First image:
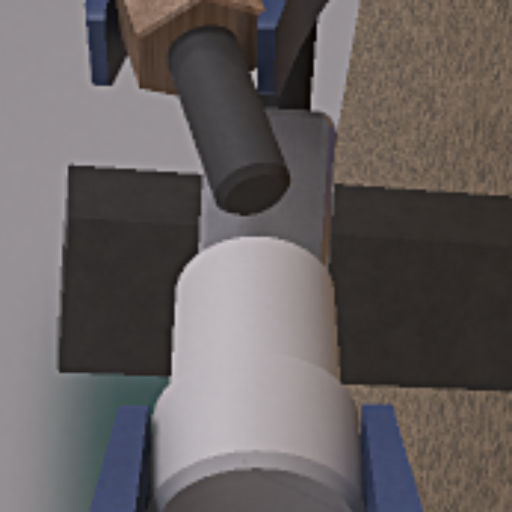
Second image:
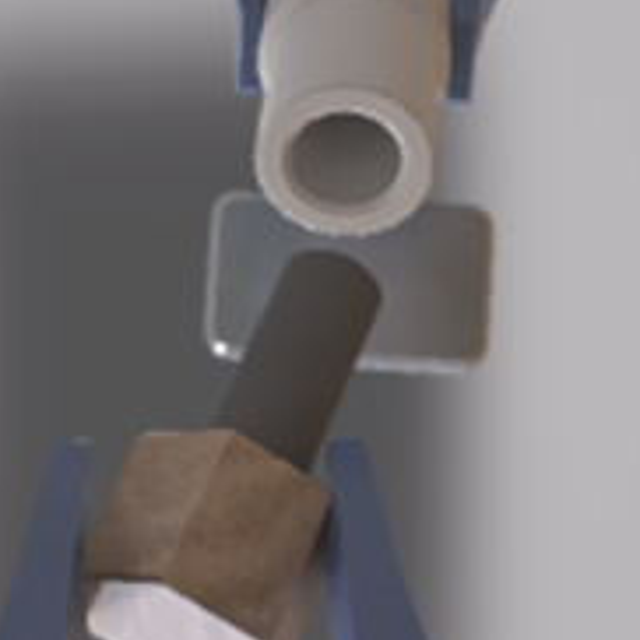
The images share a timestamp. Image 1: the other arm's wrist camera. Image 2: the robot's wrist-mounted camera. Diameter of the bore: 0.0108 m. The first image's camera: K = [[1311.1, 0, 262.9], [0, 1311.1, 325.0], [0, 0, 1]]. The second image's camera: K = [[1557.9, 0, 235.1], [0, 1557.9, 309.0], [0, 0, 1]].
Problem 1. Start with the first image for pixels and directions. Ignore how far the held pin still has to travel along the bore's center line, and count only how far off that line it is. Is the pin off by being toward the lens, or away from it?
Toward the lens, 2.4 mm.
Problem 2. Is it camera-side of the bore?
Yes.
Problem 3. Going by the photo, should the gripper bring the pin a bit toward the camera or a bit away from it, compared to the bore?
A bit away from the camera, 2.4 mm.
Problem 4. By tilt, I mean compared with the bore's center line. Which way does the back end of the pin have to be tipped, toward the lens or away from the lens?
Away from the lens
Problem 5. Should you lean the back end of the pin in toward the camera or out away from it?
away
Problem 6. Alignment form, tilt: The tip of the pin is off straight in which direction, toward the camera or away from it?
The tip is off straight by 15.1° away from the camera.
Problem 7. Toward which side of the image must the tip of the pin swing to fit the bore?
Left
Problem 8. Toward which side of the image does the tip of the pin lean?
Right
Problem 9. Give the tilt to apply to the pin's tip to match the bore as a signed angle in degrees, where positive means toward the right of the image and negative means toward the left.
-16.1°
